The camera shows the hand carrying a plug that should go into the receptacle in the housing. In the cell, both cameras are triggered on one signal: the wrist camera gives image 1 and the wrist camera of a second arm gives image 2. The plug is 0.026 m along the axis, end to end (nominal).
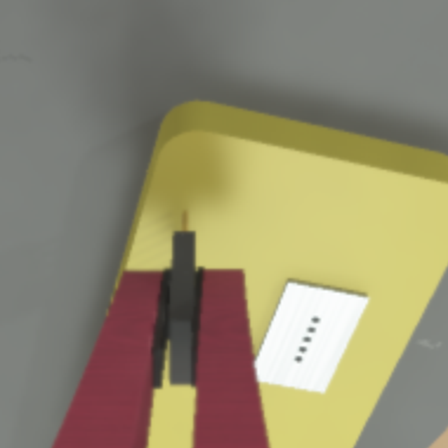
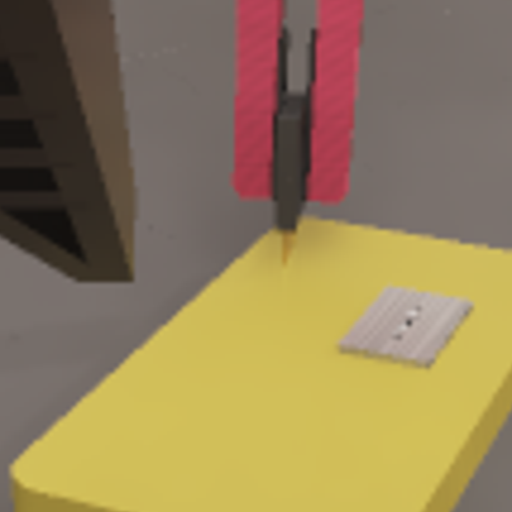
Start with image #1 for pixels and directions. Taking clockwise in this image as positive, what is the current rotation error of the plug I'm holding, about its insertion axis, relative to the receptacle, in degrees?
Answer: -14°

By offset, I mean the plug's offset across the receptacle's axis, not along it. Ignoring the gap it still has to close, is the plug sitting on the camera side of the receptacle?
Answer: Yes

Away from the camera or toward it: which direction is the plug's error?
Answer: Toward the camera.

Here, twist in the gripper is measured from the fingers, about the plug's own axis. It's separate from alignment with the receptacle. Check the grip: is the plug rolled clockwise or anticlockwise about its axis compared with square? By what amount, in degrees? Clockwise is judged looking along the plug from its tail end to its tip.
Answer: Clockwise, 2°
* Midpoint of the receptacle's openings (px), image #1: (307, 340)
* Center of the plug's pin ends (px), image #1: (185, 236)
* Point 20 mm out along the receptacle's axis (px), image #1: (316, 430)
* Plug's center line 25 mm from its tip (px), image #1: (181, 349)
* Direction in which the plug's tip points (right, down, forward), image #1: [0.00, -0.56, 0.83]
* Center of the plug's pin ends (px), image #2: (288, 252)
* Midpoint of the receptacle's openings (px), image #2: (407, 322)
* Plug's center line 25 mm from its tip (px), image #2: (293, 110)
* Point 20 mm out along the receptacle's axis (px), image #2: (416, 201)
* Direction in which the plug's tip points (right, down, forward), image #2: [-0.02, 0.91, 0.42]
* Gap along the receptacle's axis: 0.2 mm
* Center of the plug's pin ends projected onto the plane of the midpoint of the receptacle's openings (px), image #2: (288, 253)
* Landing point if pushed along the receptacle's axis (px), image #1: (185, 236)

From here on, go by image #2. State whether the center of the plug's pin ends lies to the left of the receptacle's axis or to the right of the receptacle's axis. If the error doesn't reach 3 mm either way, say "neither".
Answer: Left

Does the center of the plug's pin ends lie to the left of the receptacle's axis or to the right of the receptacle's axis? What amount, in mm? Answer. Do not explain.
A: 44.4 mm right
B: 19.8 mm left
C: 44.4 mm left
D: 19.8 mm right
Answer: B
